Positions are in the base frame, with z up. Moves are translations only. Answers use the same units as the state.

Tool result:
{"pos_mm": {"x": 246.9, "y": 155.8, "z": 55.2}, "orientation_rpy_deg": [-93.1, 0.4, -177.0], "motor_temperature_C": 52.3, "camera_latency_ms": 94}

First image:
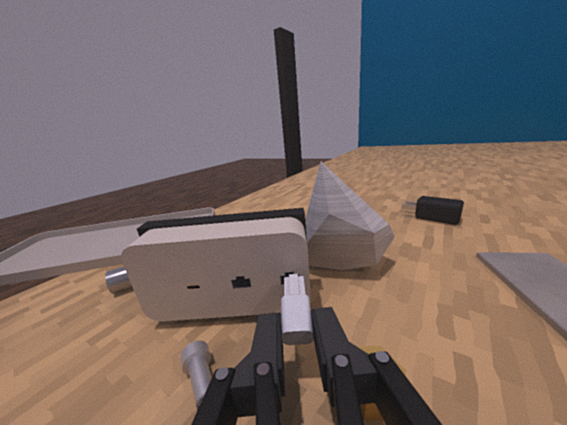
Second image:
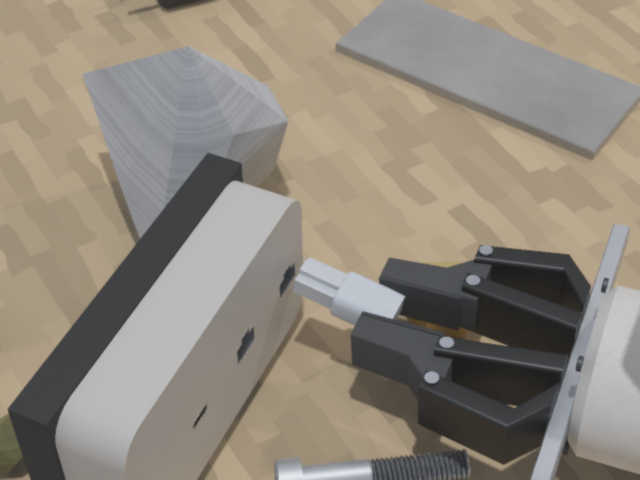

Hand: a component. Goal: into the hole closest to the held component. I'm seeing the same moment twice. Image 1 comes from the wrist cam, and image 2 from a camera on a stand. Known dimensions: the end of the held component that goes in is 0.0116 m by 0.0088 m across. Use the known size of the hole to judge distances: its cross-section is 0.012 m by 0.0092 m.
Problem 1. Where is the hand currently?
{"x": 246.9, "y": 155.8, "z": 55.2}
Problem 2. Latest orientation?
[-93.1, 0.4, -177.0]
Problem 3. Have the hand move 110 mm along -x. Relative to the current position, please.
{"x": -110.0, "y": 0.0, "z": 0.0}
